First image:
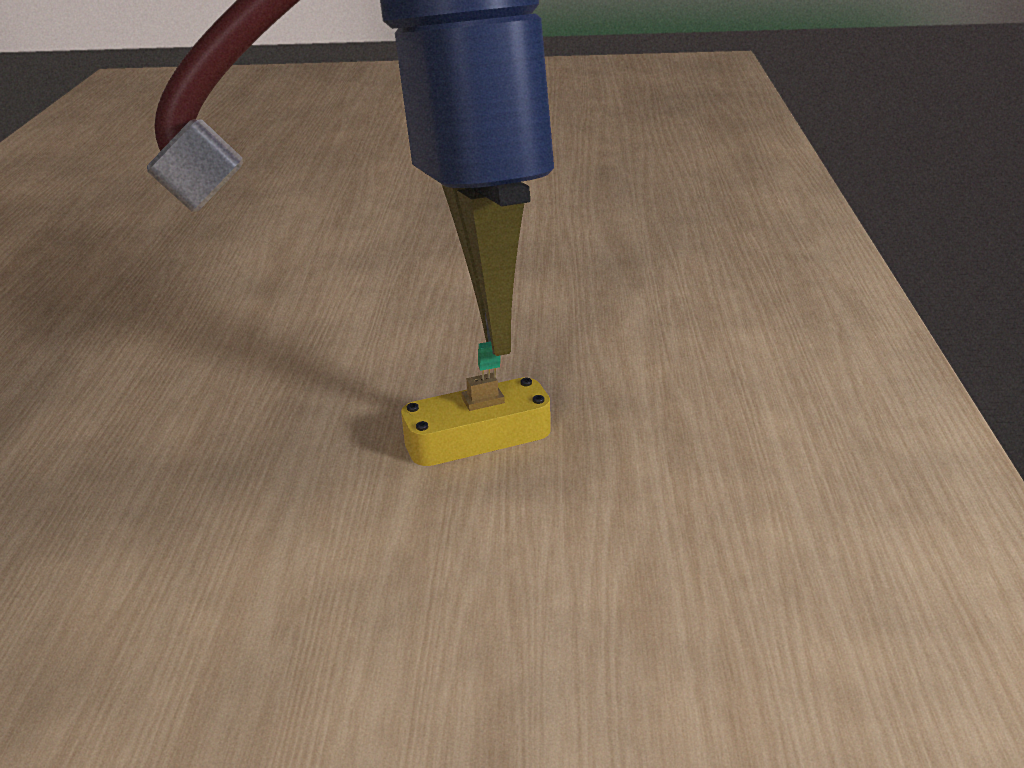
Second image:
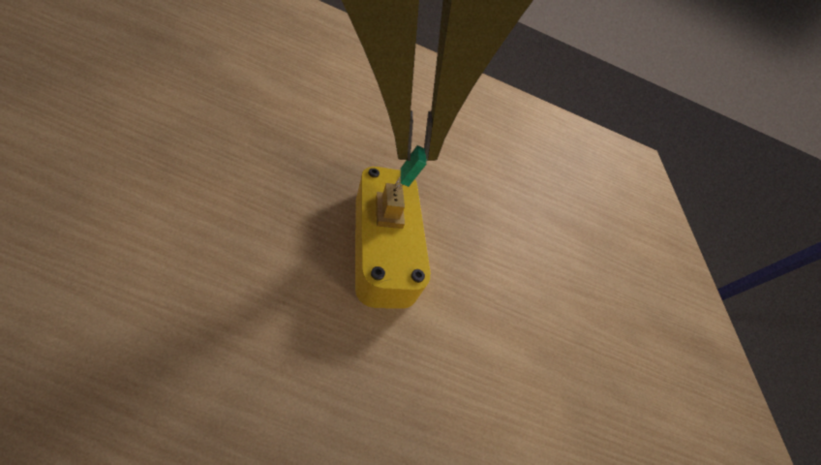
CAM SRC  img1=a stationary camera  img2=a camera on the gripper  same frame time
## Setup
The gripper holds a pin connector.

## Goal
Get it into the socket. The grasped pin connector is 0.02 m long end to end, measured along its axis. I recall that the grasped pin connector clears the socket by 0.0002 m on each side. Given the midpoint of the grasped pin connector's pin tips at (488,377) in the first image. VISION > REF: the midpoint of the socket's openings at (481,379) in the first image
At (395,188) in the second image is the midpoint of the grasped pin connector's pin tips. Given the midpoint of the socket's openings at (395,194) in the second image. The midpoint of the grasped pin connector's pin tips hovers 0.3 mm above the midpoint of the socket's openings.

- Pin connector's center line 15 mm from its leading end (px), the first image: (489,352)
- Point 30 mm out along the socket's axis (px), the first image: (478,316)
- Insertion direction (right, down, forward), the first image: [0.04, 0.84, 0.54]
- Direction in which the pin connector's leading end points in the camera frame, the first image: [-0.04, 0.69, 0.72]
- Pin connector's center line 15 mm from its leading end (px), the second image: (415,162)
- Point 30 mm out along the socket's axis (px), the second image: (418,130)
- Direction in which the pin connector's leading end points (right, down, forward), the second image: [-0.51, 0.54, 0.67]
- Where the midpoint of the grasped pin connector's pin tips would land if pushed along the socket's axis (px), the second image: (395,189)
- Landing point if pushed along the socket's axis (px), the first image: (488,378)
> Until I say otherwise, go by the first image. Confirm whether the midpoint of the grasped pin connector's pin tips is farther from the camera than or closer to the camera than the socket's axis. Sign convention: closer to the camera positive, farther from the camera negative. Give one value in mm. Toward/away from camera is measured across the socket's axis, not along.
-1
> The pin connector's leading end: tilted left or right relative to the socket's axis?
Left
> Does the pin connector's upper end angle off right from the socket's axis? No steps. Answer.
Yes
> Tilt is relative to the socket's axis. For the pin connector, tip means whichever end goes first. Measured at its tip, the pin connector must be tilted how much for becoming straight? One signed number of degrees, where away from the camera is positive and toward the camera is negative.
-14°
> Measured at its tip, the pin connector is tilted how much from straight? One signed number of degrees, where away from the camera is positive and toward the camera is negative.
+14°
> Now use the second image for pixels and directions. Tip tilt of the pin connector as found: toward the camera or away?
As found, the tip is tilted 4° toward the camera.
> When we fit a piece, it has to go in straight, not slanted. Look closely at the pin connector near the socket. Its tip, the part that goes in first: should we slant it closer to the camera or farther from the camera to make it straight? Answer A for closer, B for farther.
B
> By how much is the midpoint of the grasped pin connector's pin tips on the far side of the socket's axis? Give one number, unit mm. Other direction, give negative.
+3
